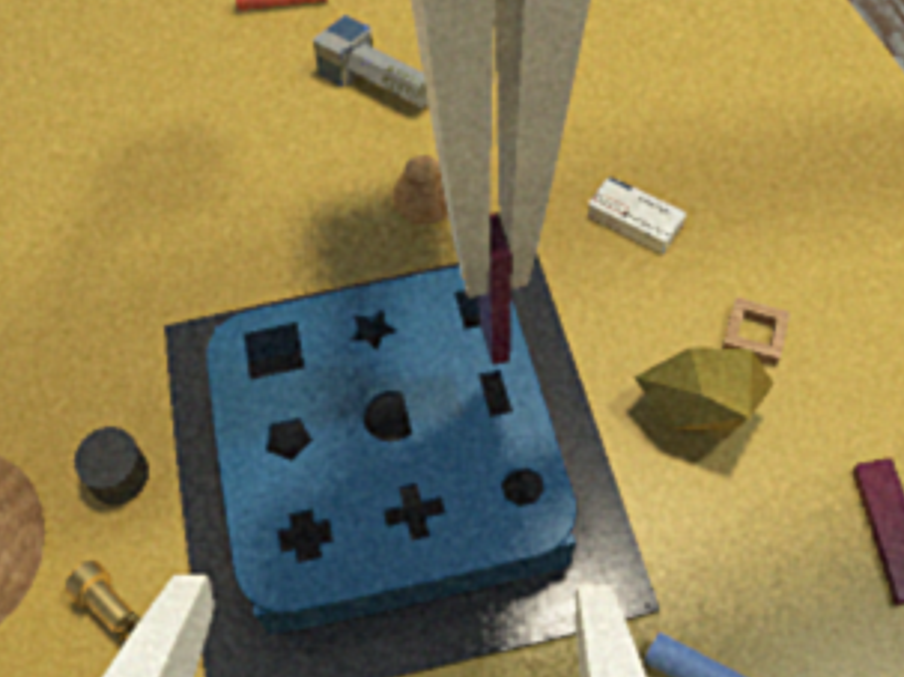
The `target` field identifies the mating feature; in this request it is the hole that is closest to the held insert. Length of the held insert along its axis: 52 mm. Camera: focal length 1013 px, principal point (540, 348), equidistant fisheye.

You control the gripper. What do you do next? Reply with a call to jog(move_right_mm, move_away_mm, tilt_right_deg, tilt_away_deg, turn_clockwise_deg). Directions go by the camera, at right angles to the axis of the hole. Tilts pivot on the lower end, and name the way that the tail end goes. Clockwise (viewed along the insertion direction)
jog(-0.1, 0.6, 0, 0, 0)
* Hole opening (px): (495, 393)
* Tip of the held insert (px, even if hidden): (495, 344)
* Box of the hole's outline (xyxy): [477, 369, 513, 417]
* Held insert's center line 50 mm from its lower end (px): (494, 238)
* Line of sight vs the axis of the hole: 30°
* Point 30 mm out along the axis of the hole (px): (494, 342)
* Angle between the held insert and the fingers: 0°
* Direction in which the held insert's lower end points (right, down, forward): [-0.03, 0.53, 0.84]
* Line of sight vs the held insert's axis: 33°
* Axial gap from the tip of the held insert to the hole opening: 29.5 mm
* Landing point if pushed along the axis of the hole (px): (495, 394)
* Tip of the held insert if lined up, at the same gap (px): (494, 343)
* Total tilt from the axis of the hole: 0°
